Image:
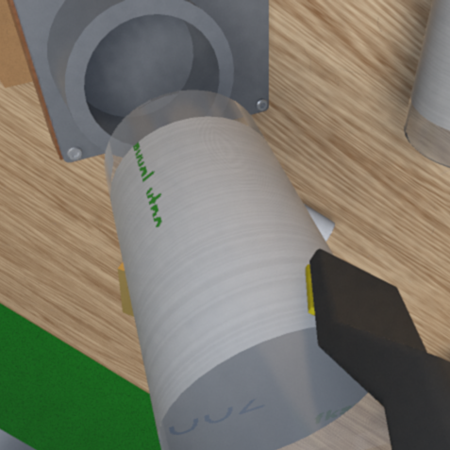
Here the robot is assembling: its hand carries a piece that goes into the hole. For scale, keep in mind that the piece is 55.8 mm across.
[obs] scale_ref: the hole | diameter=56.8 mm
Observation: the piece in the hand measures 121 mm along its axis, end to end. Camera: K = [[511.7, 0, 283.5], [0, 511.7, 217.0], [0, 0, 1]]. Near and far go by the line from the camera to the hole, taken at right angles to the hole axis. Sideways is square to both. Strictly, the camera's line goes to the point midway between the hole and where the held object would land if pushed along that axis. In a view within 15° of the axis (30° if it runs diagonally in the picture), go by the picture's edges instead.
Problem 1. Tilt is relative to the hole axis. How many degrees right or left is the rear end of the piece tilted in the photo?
9.9° left.
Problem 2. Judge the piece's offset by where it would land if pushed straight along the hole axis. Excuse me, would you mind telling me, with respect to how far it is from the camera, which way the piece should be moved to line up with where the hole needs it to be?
Nearer the camera
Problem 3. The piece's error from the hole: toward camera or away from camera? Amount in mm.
Away from camera, 3 mm.
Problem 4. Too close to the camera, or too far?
Too far.
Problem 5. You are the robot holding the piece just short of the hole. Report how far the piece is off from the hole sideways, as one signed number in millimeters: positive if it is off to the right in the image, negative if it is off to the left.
-9 mm
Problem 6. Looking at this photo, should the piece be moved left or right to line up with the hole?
It should be moved right.
